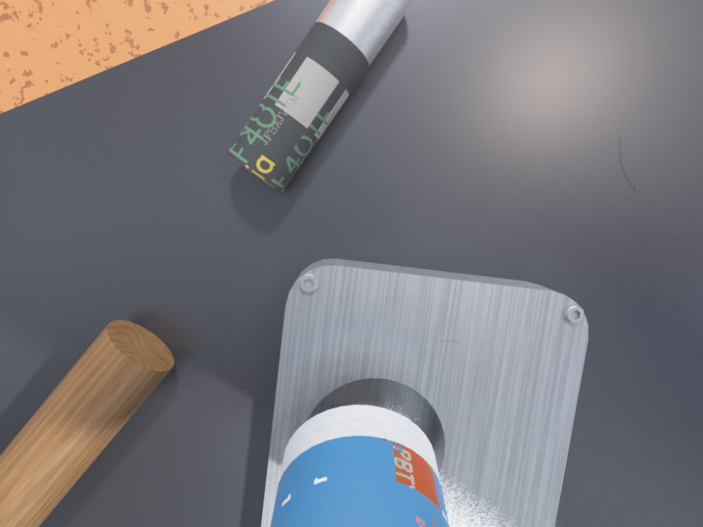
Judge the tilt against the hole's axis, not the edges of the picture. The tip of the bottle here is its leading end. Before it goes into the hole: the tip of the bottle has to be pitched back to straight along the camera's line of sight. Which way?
Away from the lens

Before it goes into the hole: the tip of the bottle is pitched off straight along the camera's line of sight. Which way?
Toward the lens

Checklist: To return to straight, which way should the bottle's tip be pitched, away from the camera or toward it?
The tip should be pitched 15° away from the camera.

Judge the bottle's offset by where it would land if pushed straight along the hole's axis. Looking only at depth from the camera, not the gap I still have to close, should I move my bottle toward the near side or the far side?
Toward the far side.

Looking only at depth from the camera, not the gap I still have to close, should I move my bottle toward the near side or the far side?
Toward the far side.

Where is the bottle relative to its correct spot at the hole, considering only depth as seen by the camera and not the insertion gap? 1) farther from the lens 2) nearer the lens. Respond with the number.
2

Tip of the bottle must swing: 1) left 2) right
1

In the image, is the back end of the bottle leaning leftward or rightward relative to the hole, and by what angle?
Leftward, 4°

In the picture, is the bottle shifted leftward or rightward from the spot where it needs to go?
It's shifted leftward.

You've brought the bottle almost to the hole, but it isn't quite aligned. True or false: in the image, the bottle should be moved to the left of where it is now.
False
